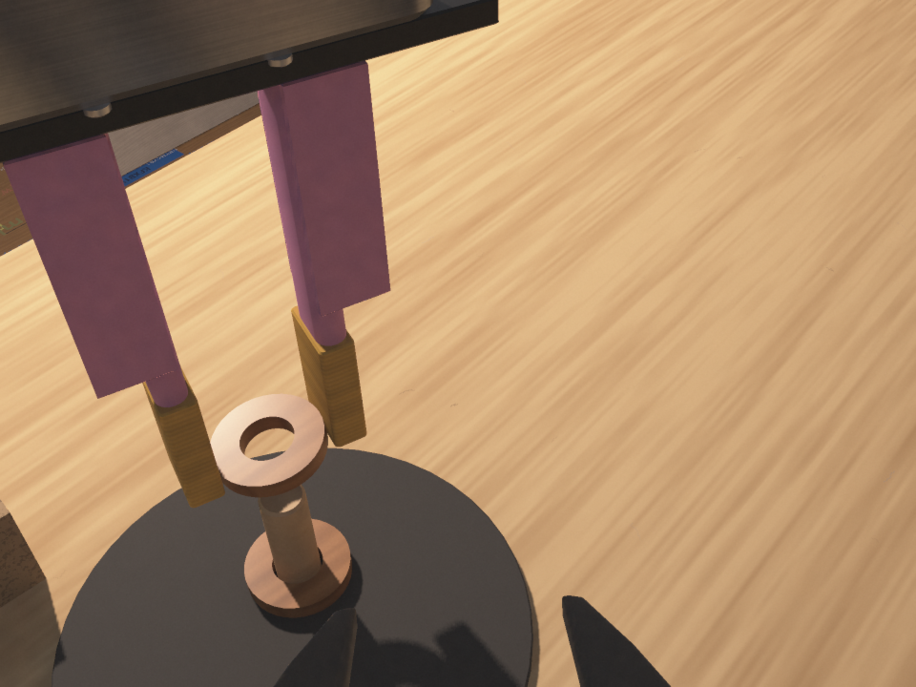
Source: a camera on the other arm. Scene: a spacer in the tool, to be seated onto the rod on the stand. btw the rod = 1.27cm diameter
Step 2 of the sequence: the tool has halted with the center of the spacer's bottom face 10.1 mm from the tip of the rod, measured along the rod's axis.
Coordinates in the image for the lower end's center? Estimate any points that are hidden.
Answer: (271,450)
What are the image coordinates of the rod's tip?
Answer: (281,495)
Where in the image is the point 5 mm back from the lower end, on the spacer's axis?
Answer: (267,438)
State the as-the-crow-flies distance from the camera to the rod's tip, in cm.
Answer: 27.0 cm
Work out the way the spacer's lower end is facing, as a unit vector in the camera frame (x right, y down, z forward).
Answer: [0.12, 0.69, 0.71]
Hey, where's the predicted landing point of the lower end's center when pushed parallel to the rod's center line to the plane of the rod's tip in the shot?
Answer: (277,474)
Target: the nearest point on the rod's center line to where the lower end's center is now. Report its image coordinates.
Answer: (275,471)
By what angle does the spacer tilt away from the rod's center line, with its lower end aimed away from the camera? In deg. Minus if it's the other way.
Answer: 1
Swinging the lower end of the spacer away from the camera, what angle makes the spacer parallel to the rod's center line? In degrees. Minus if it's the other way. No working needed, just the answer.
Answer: -1
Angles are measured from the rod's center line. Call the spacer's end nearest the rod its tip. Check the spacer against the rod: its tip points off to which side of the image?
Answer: Right
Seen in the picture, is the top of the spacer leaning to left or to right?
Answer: left
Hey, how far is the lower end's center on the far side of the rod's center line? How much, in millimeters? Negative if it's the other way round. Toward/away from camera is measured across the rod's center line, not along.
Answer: 7.4
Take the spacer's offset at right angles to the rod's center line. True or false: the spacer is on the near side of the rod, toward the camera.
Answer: False
